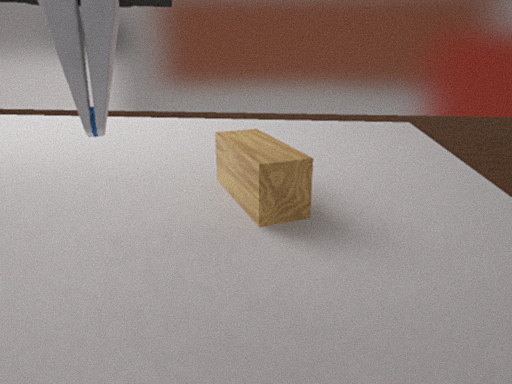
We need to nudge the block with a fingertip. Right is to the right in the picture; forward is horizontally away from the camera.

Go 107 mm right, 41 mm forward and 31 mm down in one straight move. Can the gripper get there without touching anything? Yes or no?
No
